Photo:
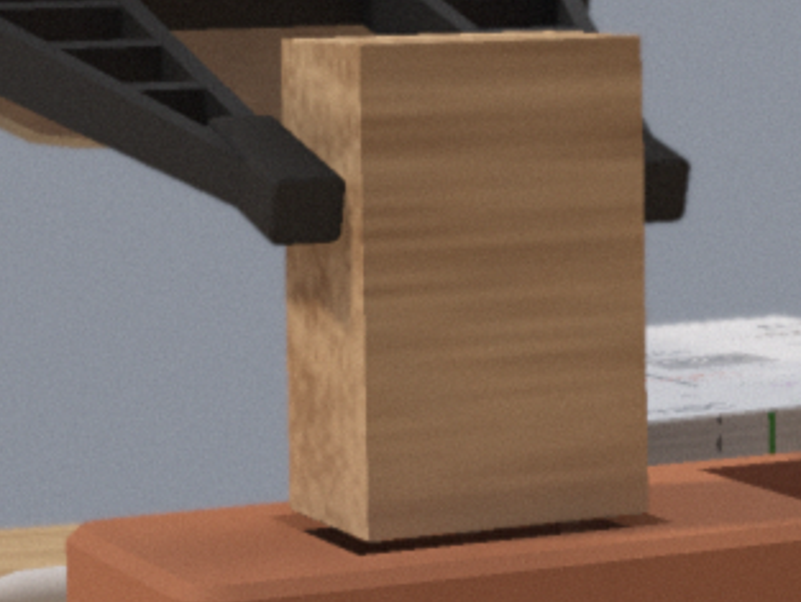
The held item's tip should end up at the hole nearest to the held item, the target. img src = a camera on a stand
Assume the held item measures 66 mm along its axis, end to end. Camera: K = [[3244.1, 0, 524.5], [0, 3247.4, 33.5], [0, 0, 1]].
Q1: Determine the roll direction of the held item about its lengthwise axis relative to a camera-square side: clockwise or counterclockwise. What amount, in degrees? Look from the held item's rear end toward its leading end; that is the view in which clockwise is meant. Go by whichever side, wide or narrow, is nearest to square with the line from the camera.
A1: counterclockwise, 24°
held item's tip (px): (467, 511)
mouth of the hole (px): (468, 519)
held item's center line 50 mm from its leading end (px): (461, 153)
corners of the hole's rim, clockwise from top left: (285, 517), (561, 490), (655, 521), (367, 551)
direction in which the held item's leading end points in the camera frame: [0.02, 1.00, 0.03]
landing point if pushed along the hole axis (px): (467, 519)
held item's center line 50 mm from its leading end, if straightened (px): (461, 153)
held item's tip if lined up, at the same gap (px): (468, 511)
